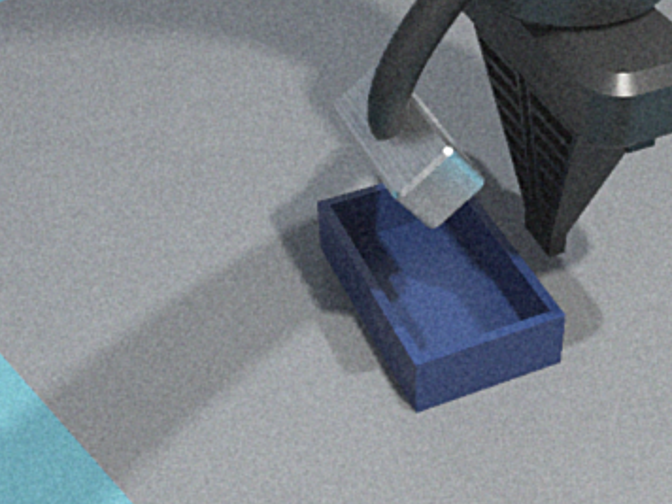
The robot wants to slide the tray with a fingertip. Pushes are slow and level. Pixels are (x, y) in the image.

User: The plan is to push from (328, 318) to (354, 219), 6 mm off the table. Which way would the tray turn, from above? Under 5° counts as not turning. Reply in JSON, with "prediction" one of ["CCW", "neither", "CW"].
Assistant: {"prediction": "CW"}
